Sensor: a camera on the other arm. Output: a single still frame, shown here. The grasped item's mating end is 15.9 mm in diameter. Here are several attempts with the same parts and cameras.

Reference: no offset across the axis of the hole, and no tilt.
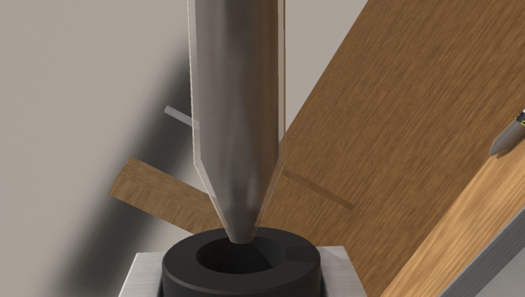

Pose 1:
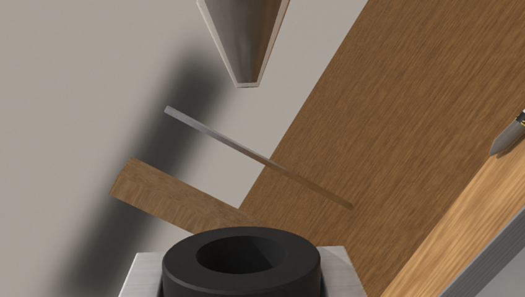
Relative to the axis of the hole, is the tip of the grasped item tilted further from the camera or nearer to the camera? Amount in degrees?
Further, 1 degree
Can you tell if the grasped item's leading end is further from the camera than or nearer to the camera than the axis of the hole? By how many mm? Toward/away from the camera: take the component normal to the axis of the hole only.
Further, 3.2 mm
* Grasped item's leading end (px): (247, 87)
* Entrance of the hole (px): (241, 252)
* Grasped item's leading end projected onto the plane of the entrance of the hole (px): (250, 245)

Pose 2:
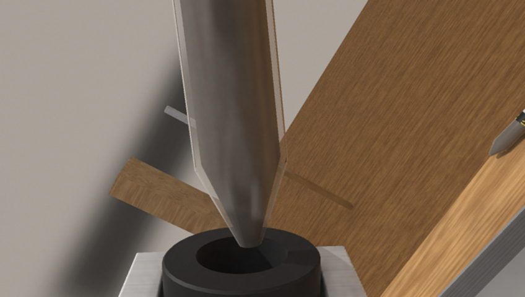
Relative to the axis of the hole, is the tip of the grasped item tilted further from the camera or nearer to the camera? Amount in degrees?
0 degrees
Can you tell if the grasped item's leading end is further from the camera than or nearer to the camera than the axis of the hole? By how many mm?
Nearer, 1.7 mm
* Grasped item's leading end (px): (250, 243)
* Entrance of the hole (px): (241, 252)
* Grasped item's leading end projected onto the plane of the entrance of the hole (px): (250, 256)

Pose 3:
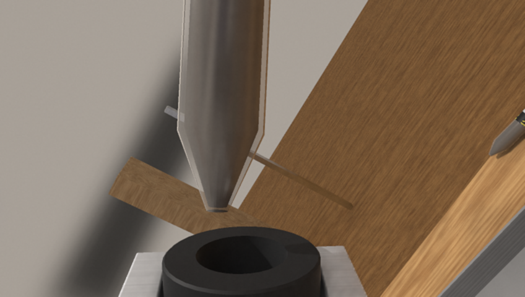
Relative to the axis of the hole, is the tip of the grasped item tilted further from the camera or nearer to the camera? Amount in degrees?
Nearer, 10 degrees
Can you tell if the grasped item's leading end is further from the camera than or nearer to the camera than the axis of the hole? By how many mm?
Further, 2.5 mm
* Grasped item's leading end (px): (217, 210)
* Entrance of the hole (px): (241, 252)
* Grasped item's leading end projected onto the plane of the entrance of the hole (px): (218, 248)

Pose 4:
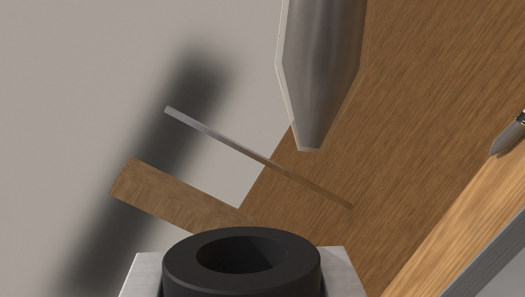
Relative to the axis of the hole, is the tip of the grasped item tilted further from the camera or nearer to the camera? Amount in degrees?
Nearer, 9 degrees
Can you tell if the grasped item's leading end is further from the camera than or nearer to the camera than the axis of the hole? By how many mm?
Further, 1.4 mm
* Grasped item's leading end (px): (309, 152)
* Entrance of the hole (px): (241, 252)
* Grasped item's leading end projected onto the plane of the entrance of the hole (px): (308, 249)

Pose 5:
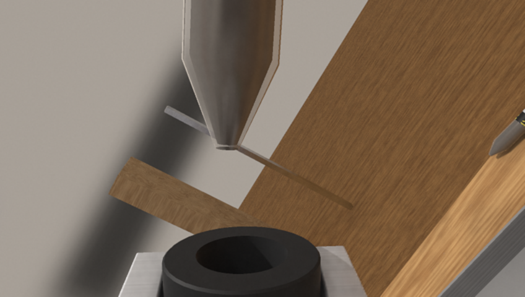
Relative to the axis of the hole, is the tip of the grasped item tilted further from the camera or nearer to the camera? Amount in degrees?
Nearer, 1 degree
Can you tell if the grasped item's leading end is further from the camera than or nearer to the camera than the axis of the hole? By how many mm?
Nearer, 1.4 mm
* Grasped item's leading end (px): (227, 148)
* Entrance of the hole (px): (241, 252)
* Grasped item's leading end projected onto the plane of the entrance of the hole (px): (229, 256)

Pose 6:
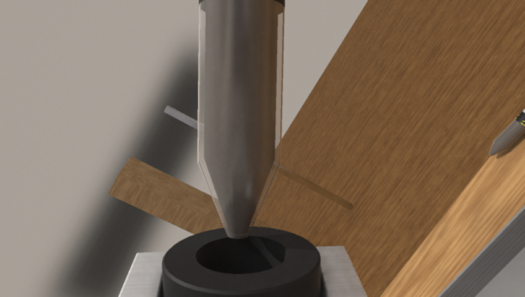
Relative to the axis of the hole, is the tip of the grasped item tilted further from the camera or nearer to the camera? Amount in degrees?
Nearer, 6 degrees
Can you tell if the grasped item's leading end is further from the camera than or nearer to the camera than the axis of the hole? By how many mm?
Further, 5.4 mm
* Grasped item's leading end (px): (238, 235)
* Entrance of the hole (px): (241, 252)
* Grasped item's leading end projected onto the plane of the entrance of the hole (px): (238, 241)

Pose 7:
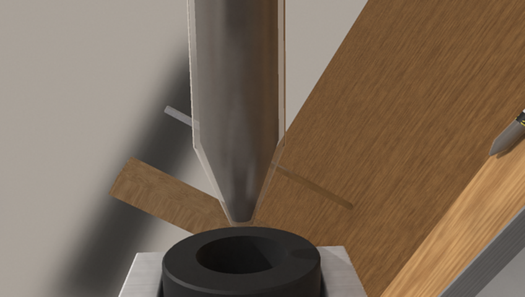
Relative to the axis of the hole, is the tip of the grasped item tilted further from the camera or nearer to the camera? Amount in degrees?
0 degrees
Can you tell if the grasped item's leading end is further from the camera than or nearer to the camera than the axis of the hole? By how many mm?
0.0 mm
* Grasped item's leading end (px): (241, 223)
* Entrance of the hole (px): (241, 252)
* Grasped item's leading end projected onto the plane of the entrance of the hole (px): (242, 252)
